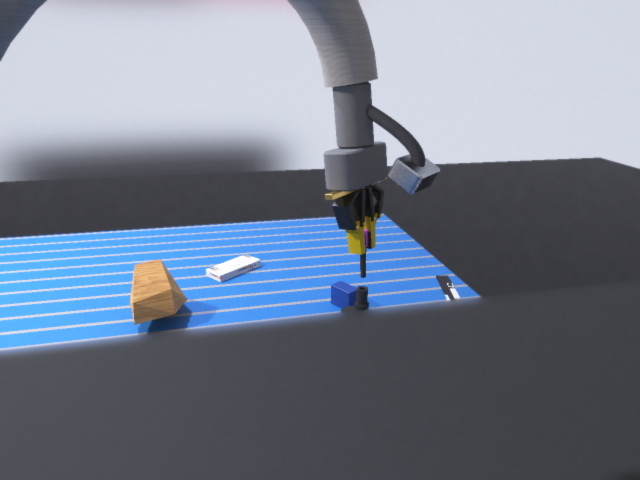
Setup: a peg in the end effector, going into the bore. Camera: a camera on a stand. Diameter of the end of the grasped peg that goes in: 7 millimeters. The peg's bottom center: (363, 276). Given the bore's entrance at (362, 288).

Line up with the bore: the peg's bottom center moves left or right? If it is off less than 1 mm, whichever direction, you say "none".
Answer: none
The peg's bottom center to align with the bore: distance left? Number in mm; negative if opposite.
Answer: 0
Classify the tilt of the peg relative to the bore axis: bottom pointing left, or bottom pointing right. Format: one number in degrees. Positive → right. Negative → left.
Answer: +3
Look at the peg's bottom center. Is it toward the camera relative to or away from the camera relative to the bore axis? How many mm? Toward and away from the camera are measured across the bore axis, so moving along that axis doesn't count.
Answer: Can't tell exactly from this view: probably between 1 mm toward and 11 mm away. I'd look again from closer, or from another side.
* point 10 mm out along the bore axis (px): (362, 280)
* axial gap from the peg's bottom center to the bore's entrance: 15 mm
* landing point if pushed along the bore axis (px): (362, 288)
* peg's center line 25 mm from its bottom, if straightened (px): (364, 258)
